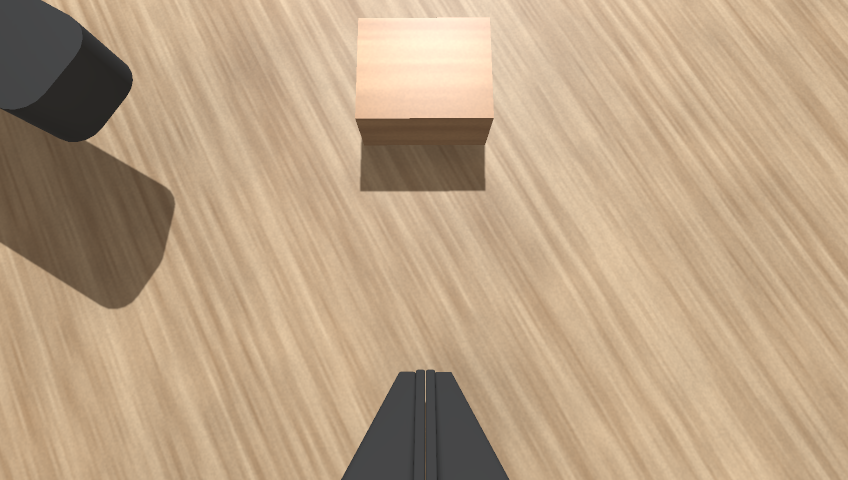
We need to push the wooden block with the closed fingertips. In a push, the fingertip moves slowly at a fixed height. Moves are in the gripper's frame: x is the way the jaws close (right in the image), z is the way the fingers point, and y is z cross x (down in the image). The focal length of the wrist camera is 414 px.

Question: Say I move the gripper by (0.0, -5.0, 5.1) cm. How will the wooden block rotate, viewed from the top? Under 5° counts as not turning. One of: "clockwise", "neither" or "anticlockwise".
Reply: neither

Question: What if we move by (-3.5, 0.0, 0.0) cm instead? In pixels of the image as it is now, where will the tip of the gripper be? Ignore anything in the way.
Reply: (278, 385)
